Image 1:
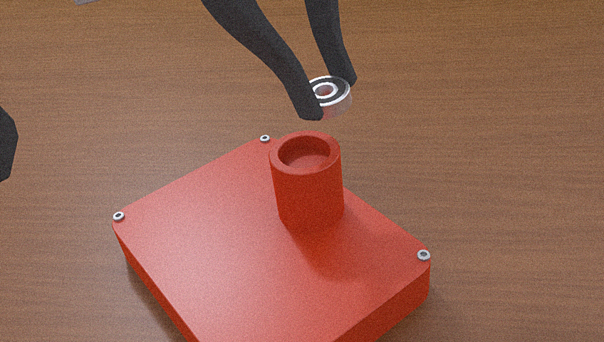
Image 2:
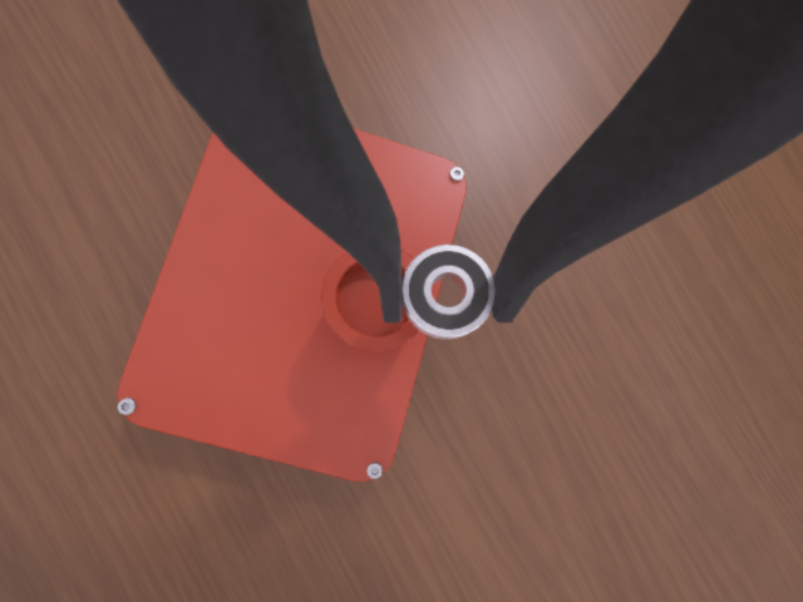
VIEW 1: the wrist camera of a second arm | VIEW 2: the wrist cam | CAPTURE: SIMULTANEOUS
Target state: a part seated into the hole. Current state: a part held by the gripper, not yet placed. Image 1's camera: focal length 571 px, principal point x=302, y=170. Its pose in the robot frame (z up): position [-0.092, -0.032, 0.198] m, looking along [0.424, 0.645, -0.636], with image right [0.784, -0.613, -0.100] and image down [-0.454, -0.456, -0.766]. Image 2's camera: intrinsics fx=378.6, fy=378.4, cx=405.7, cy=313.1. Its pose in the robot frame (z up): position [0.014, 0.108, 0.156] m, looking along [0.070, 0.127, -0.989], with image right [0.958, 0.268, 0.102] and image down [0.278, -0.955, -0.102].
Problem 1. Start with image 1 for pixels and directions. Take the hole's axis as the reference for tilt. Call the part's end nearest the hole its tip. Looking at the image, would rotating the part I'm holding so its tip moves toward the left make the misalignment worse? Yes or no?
No

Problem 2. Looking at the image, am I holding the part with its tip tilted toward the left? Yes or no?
No

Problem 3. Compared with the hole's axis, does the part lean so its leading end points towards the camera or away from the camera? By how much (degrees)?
Away, 3°

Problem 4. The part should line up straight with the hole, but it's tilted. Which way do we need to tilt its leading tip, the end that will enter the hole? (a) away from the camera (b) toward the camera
b

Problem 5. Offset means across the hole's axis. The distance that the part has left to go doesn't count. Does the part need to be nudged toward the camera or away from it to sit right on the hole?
Toward it
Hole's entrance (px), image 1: x=304, y=151
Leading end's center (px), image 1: x=326, y=103
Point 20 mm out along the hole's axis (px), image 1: x=299, y=110
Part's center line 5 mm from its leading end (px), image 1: x=324, y=93
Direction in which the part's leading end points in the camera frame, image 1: [0.19, 0.72, 0.67]
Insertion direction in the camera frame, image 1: [0.10, 0.77, 0.64]
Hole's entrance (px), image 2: x=376, y=296
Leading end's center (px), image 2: x=445, y=295
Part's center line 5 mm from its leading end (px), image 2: x=447, y=291
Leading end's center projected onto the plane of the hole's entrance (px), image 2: x=434, y=303
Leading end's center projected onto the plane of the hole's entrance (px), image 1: x=329, y=132

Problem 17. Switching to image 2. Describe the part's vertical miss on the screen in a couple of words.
Too far down
